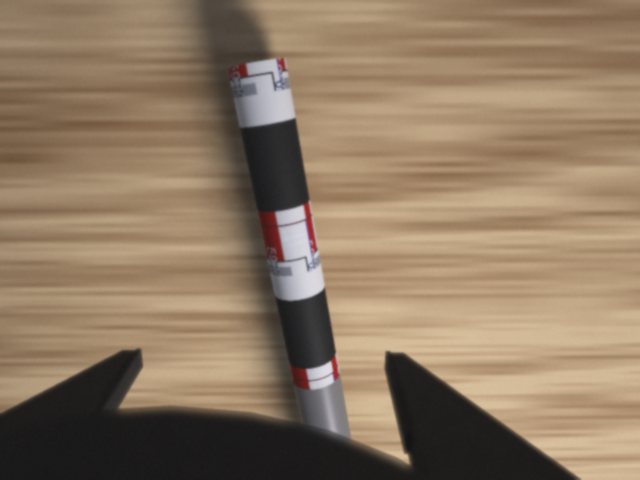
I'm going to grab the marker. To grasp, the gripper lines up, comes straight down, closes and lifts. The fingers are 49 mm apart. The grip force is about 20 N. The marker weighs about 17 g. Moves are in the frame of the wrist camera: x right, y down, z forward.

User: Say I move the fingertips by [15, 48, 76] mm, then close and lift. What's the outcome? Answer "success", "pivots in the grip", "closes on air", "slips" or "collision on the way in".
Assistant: success

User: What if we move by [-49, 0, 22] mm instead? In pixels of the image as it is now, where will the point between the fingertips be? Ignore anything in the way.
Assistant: [76, 337]

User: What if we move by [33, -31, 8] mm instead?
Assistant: [418, 209]

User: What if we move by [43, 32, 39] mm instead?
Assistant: [433, 439]

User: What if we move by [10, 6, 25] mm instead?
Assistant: [314, 357]

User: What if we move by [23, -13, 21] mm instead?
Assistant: [367, 283]

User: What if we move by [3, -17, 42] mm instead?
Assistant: [291, 263]
